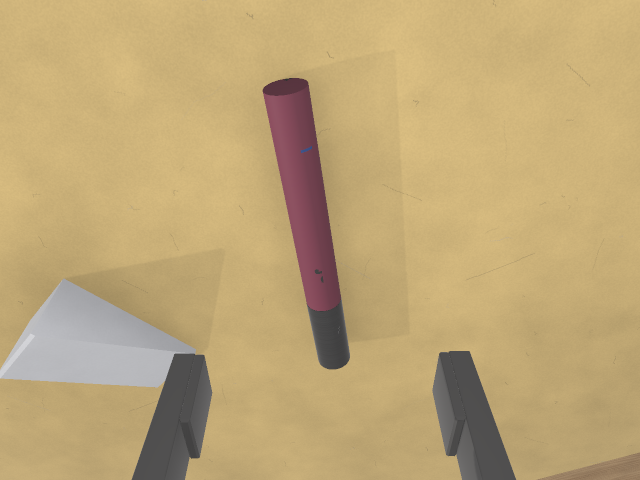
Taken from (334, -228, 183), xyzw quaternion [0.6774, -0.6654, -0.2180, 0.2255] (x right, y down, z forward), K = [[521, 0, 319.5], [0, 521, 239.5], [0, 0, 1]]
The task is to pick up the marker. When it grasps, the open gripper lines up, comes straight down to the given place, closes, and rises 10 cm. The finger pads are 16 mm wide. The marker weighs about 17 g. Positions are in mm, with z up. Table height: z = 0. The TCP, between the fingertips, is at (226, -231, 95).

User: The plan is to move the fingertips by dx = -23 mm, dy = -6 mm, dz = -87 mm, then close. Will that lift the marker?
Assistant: Yes.
